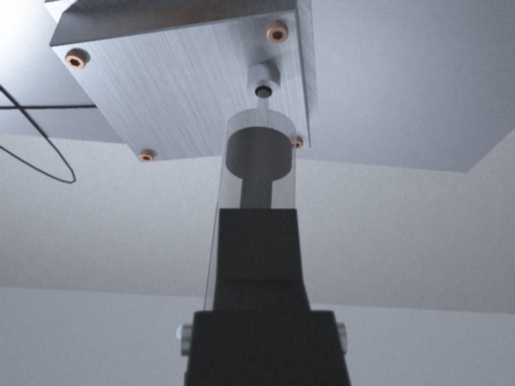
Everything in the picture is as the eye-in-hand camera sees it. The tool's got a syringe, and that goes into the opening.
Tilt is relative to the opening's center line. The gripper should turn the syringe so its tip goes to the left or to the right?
So the tip goes to the left.
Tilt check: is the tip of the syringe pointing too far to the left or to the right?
right
